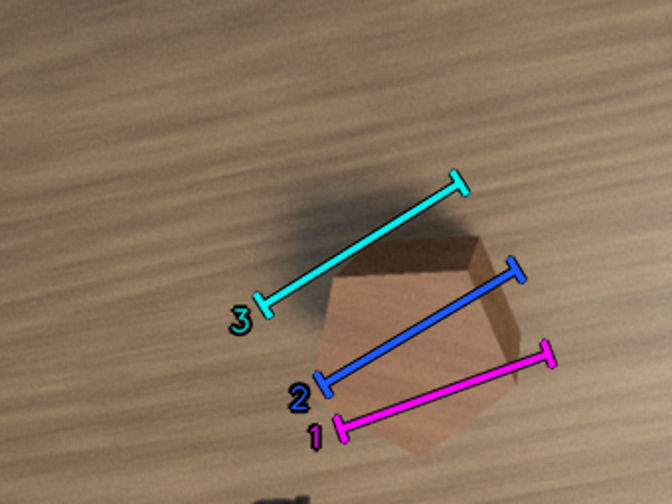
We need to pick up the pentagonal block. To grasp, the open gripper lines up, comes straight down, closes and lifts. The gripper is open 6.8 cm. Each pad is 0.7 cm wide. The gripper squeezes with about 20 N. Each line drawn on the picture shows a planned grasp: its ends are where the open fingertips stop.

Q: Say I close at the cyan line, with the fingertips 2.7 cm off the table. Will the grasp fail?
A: Yes.
